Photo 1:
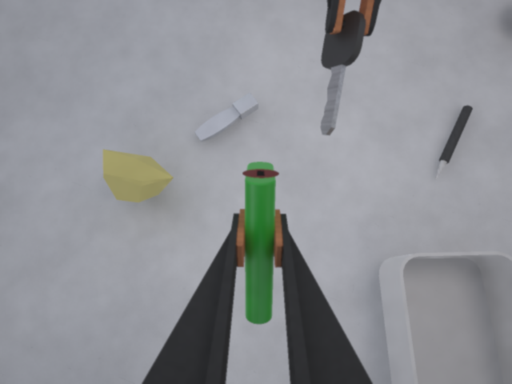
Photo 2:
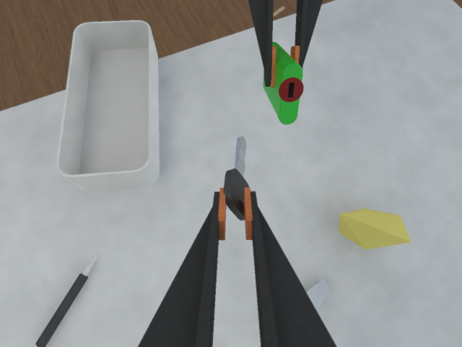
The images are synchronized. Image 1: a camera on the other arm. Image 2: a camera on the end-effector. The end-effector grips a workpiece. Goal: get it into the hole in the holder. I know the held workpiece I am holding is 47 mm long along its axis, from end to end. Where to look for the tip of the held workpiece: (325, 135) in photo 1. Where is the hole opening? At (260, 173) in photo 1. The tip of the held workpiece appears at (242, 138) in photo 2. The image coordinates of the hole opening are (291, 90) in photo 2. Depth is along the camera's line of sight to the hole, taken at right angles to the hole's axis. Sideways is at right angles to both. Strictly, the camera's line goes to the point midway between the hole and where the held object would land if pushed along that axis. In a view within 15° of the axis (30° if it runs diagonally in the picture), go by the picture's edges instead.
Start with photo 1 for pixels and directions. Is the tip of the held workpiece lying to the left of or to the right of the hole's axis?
right
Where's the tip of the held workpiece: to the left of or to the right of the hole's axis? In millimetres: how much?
24.0 mm right
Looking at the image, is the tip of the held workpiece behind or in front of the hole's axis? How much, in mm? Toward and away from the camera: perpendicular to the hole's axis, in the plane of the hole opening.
23.7 mm behind
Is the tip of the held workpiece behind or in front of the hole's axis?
behind
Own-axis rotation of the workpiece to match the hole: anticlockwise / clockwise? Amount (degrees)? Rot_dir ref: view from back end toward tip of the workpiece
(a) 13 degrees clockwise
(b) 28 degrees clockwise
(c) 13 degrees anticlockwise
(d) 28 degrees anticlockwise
b
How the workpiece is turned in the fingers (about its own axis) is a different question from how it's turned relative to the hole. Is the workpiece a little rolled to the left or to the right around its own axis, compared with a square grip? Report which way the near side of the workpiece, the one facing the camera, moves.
right
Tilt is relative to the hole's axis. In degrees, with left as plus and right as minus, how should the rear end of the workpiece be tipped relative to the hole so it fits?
+7°
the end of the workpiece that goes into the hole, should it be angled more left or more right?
right
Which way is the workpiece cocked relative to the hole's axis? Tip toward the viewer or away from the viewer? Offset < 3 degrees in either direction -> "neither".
toward
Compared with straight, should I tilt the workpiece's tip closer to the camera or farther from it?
Farther from the camera.
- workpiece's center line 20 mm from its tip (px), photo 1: (334, 85)
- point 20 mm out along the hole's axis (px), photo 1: (261, 115)
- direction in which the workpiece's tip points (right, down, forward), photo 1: [-0.15, 0.98, 0.09]
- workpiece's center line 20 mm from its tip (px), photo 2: (240, 165)
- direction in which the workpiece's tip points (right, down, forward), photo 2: [0.07, -0.75, 0.66]
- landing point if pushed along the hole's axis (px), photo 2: (240, 128)
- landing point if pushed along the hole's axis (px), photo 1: (323, 161)
